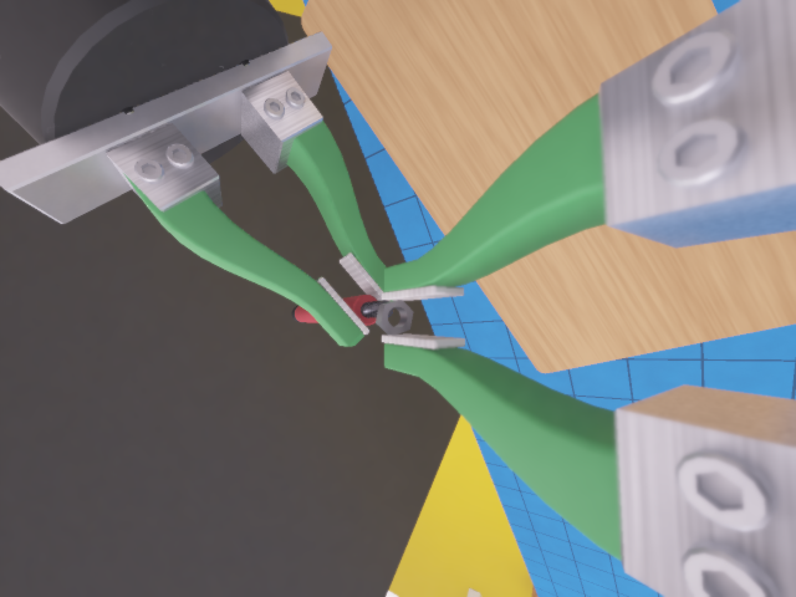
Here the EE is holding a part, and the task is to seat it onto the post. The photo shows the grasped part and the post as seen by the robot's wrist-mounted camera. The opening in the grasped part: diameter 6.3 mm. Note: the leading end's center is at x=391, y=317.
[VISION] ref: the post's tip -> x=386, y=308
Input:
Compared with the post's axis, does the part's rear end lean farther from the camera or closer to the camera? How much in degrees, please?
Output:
closer, 6.0°
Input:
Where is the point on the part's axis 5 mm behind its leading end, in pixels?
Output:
x=397, y=317
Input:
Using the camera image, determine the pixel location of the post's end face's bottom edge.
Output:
x=386, y=318
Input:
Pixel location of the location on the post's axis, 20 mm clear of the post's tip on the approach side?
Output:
x=421, y=307
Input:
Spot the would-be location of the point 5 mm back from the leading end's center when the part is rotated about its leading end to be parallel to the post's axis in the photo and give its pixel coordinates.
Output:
x=399, y=317
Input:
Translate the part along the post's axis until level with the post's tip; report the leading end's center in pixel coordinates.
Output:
x=387, y=317
